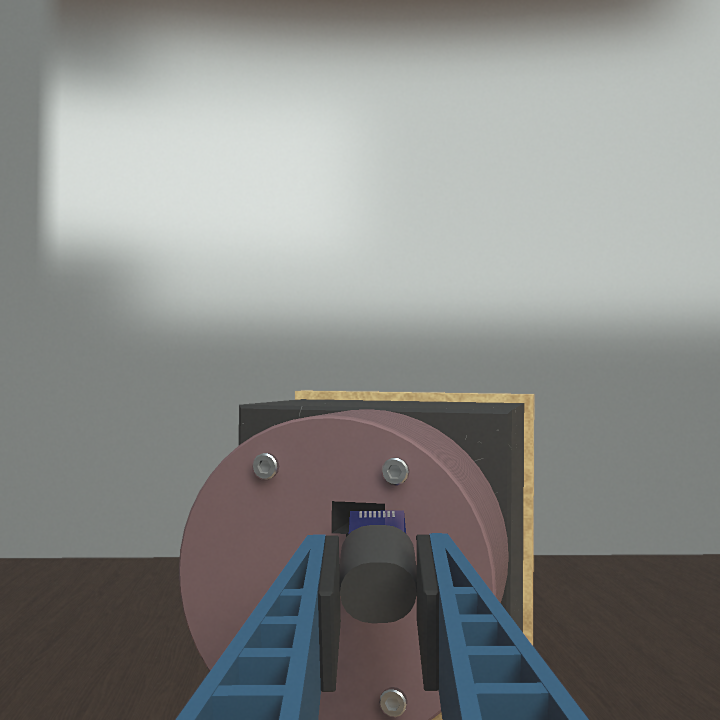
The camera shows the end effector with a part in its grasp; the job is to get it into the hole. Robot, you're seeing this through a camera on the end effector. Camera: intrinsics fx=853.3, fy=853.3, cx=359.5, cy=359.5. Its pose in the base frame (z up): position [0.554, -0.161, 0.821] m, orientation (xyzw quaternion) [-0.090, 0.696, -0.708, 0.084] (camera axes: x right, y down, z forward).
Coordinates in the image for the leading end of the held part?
[377, 524]

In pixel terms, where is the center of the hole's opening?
[358, 518]

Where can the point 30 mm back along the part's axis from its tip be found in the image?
[378, 587]

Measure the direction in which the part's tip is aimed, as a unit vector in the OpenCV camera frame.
[0.01, -0.19, 0.98]

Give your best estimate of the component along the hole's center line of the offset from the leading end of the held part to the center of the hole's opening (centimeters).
0.20 cm

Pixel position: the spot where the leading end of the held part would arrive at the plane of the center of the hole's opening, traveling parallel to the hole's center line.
[379, 523]

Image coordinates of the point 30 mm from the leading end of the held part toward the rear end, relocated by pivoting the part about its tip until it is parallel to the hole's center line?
[340, 552]

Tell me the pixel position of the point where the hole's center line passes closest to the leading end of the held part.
[355, 520]

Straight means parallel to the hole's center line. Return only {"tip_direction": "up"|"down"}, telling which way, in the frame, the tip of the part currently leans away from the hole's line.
{"tip_direction": "up"}

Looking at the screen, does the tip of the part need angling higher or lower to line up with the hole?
Lower

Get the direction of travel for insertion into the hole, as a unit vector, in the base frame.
[0.00, -1.00, 0.00]

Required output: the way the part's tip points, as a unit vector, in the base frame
[0.23, -0.95, 0.21]

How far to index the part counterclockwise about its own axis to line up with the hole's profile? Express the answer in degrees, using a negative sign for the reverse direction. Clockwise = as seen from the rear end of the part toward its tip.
0.0

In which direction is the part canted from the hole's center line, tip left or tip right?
Left

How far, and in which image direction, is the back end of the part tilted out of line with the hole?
13.0° to the right

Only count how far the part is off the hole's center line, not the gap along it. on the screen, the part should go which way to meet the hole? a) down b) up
b

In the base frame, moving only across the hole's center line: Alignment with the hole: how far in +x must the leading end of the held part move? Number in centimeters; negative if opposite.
0.48

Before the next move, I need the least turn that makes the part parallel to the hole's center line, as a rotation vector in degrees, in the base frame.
[12, 0, -13]

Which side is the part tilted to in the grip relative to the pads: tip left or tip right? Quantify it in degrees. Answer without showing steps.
0.0 degrees

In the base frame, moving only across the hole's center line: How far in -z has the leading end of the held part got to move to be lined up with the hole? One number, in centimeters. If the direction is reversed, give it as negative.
-0.08

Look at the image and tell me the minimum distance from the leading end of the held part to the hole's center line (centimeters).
0.49 cm
